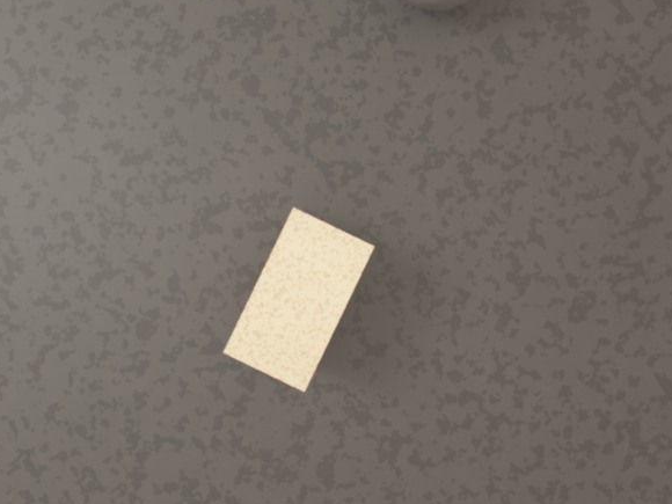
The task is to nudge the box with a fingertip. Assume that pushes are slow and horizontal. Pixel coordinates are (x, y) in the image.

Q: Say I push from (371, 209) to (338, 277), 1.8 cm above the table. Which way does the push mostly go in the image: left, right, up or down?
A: down

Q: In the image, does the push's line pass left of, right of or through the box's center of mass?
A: Right of it

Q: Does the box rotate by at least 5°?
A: Yes
